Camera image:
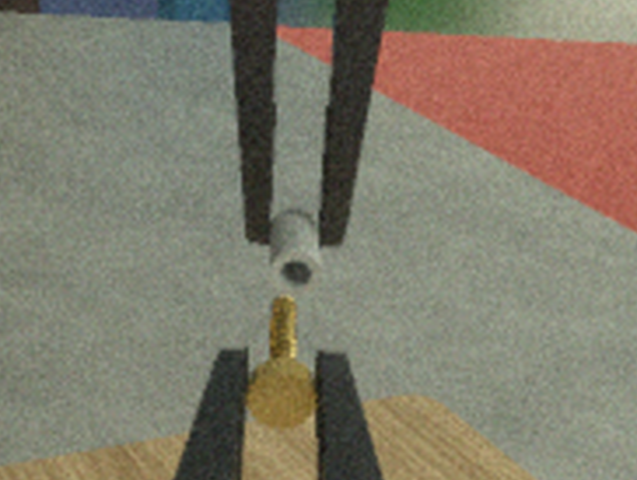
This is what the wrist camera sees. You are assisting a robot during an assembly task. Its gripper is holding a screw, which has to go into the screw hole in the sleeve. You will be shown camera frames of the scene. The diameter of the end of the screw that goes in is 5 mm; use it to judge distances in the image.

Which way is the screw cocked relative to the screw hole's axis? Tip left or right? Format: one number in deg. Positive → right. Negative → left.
+1.4
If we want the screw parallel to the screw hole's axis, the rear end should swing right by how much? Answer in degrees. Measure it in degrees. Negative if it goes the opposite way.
+1.4
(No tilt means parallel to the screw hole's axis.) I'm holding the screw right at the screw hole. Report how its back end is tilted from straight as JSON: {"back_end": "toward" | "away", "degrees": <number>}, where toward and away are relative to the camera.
{"back_end": "away", "degrees": 3.6}
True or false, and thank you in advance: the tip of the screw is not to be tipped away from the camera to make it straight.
False
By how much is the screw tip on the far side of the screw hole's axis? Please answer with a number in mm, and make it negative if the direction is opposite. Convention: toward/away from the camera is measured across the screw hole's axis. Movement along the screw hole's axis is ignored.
+1.9
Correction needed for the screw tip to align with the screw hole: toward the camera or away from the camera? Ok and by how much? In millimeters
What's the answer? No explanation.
1.9 mm toward
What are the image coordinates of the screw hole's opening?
[295, 274]
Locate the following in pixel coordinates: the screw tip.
[283, 306]
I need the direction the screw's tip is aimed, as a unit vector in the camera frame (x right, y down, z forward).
[0.03, -0.55, 0.84]
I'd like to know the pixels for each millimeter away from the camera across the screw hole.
4.6
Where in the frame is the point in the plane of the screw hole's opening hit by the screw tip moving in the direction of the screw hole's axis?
[283, 283]
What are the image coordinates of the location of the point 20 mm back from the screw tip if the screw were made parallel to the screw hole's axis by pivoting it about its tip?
[284, 358]
